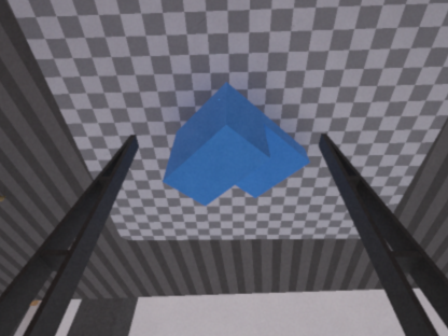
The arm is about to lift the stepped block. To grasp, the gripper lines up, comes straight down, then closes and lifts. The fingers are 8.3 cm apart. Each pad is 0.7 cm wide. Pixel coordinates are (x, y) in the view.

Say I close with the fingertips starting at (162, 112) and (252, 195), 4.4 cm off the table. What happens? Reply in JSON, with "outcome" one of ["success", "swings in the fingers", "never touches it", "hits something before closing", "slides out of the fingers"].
{"outcome": "success"}
